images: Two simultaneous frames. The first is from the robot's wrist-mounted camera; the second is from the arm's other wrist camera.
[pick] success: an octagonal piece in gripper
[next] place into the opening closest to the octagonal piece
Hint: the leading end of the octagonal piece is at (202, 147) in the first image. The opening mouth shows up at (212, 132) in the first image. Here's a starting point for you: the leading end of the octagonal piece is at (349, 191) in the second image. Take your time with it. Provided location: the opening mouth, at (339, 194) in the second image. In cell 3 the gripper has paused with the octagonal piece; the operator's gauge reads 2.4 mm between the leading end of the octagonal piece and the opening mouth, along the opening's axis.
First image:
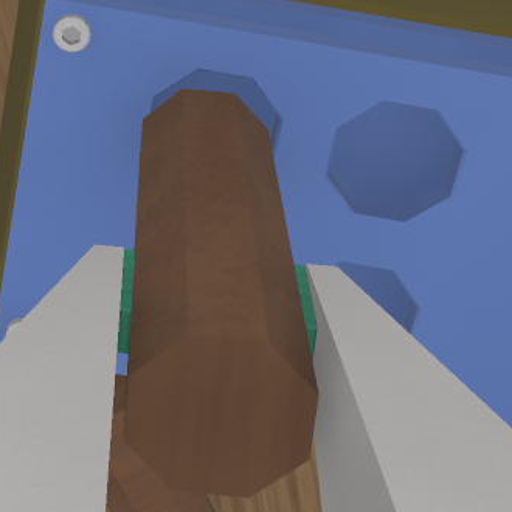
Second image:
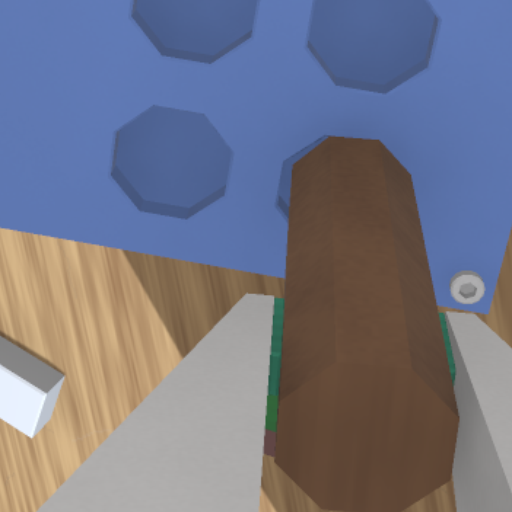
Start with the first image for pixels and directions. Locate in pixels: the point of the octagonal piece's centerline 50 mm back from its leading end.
(213, 319)
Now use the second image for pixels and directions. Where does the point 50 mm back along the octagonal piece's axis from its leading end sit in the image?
(359, 350)
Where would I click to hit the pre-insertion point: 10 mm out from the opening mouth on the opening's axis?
(340, 219)
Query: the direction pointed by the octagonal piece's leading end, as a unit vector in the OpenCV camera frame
[0.08, -0.29, 0.95]
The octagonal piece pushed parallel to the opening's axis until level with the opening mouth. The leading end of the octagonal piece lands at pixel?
(349, 186)
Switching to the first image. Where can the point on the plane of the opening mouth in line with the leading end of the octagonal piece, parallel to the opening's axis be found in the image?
(202, 141)
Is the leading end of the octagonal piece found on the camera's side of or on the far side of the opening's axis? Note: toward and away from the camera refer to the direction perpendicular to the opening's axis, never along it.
far side
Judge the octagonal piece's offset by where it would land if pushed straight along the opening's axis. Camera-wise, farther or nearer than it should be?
Farther
